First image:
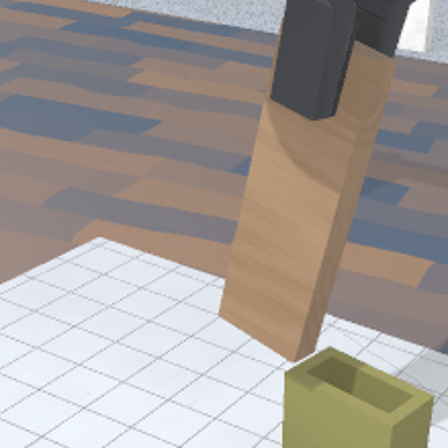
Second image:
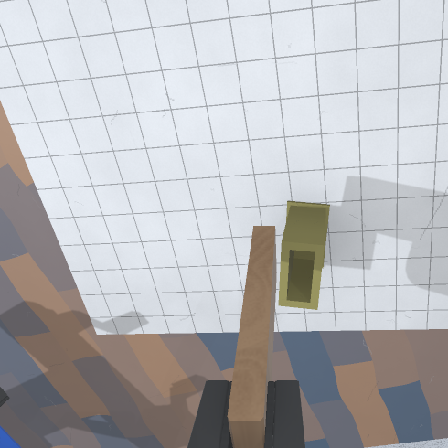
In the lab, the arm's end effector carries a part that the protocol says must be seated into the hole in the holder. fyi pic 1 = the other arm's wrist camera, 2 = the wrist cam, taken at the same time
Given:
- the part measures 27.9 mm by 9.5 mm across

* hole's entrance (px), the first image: (359, 383)
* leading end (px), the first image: (265, 336)
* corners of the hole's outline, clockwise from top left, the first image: (305, 372), (331, 356), (414, 395), (389, 413)
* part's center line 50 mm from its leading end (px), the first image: (306, 174)
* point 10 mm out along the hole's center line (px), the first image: (362, 354)
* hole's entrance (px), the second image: (300, 277)
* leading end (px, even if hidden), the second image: (265, 249)
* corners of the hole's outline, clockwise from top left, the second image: (289, 249), (314, 252), (310, 302), (286, 300)
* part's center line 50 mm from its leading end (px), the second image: (257, 340)
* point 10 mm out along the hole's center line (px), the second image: (298, 288)
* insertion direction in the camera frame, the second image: [0.10, -0.44, 0.89]
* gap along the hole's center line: 13.5 mm
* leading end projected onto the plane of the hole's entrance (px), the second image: (270, 235)
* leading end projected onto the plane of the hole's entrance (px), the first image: (264, 376)
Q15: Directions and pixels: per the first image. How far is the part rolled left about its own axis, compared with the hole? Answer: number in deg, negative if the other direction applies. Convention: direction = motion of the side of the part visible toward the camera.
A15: -3
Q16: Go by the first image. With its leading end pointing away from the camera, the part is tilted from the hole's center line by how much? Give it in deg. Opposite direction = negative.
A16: 1
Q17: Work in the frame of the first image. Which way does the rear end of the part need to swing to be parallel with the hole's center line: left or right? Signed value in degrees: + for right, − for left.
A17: -11
